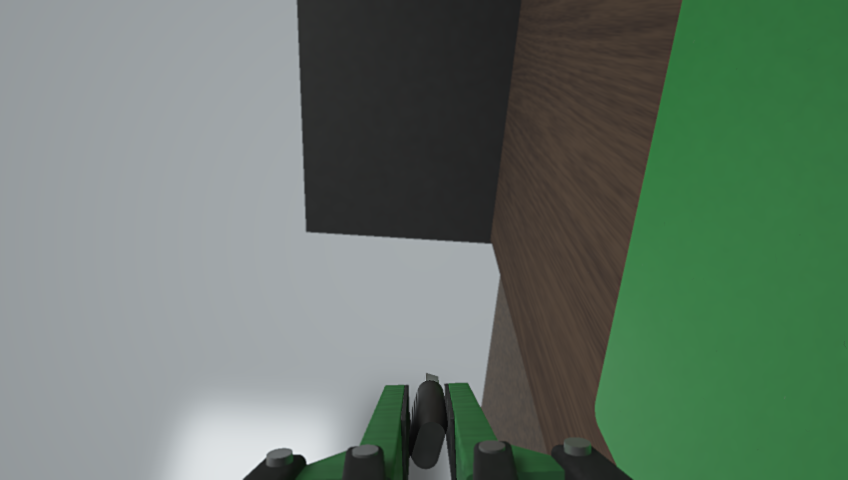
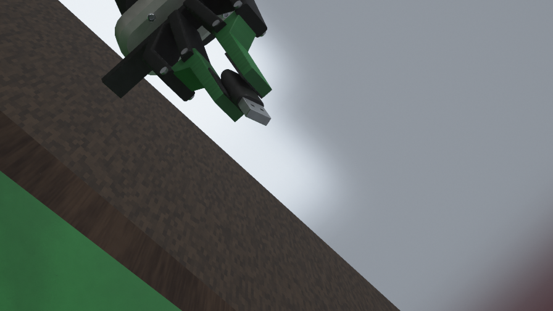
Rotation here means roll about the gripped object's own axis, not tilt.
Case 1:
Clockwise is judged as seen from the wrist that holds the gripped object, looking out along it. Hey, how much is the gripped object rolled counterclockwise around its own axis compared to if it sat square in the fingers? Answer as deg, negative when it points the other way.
-18
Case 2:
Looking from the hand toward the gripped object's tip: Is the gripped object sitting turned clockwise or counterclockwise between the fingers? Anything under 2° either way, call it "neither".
Clockwise
